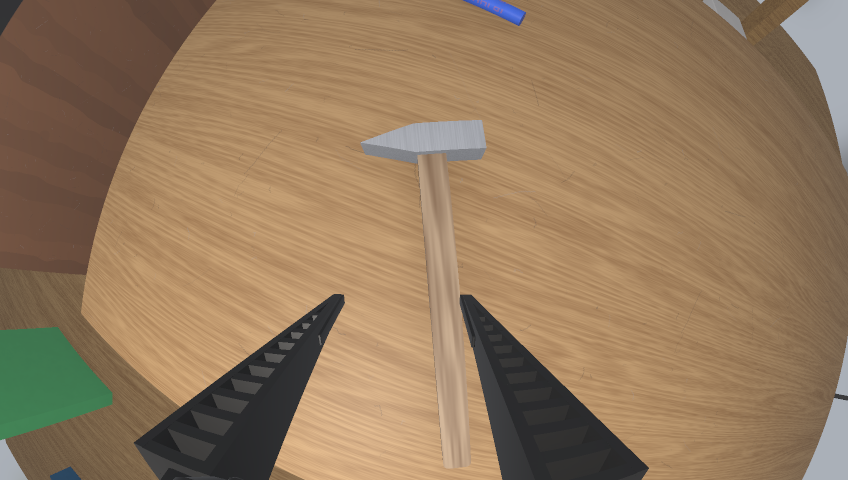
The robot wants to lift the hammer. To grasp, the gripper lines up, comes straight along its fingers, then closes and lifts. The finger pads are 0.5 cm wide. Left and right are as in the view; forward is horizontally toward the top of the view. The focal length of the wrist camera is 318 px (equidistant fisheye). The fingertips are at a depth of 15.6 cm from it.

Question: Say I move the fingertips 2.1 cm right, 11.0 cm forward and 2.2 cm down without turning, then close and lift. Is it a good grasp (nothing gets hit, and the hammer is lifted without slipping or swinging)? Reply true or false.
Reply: false

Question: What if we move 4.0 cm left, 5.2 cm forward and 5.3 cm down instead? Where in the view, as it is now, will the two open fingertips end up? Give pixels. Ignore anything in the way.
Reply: (309, 218) and (390, 217)
